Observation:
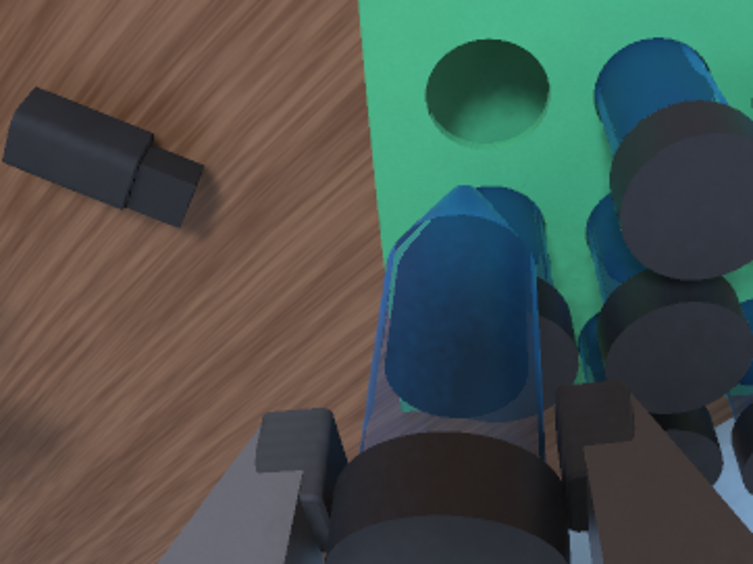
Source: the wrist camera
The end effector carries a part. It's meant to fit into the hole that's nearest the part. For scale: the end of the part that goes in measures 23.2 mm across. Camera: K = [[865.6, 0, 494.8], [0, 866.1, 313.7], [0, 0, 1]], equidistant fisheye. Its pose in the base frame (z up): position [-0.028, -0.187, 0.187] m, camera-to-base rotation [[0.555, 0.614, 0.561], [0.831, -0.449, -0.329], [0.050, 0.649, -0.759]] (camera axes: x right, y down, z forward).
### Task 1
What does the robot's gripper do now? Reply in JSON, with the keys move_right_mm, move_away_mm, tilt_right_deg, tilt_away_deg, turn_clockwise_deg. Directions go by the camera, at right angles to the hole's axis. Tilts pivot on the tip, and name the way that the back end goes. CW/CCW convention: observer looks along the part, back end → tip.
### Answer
{"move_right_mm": 5.5, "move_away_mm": -7.0, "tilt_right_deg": 3, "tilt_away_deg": -2, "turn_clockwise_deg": 0}

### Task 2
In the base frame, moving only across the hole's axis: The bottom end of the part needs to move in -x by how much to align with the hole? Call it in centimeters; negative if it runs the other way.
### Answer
0.32

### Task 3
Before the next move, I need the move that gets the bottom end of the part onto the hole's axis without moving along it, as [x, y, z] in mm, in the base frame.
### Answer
[-3.2, 8.3, 0.0]

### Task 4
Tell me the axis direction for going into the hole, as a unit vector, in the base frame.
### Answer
[0.00, 0.00, -1.00]

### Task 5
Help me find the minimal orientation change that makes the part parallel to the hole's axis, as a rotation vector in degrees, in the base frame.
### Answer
[-3, 0, 0]

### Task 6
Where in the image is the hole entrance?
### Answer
(488, 96)

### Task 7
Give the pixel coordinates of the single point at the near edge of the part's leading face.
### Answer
(463, 184)

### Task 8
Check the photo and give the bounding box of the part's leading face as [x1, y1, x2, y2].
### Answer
[447, 184, 481, 212]

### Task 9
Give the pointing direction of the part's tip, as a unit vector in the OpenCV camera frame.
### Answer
[0.00, -0.67, 0.74]

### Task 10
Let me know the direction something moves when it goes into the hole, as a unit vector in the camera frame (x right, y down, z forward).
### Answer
[-0.05, -0.65, 0.76]

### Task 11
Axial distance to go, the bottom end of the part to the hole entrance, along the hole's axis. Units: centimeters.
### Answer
2.51 cm

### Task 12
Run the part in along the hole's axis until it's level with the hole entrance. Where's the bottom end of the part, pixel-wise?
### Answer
(462, 129)
